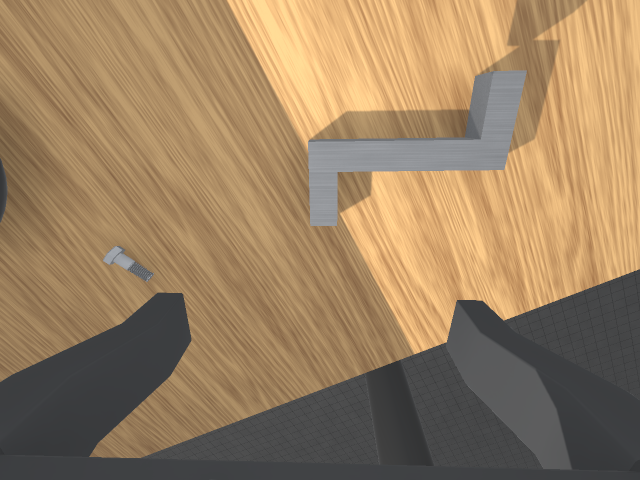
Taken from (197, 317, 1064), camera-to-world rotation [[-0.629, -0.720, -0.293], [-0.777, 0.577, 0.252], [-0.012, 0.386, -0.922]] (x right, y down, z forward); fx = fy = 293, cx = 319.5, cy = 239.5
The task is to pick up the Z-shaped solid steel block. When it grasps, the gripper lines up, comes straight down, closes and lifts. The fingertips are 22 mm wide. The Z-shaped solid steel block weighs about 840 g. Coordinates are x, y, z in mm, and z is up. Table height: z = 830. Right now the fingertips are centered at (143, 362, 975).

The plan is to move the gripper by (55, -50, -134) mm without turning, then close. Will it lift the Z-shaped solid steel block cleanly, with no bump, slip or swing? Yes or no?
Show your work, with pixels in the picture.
Open fingertips: (258, 109) and (399, 112)
Their height above the table: 11 mm
Way in: clear.
Between the pads: nothing. They close 7 mm to the side of it.
Answer: No

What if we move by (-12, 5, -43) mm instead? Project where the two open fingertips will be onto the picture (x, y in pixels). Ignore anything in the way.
(233, 285) and (421, 290)

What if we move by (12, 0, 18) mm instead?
(132, 331) and (455, 339)

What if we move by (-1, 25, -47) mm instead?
(195, 287) and (376, 291)

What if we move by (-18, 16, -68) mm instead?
(239, 281) and (398, 285)

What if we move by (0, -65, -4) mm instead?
(324, 209) and (622, 215)

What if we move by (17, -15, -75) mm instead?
(237, 204) and (406, 208)

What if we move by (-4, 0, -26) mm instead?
(218, 287) and (432, 292)

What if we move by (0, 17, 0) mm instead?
(159, 341) and (412, 347)
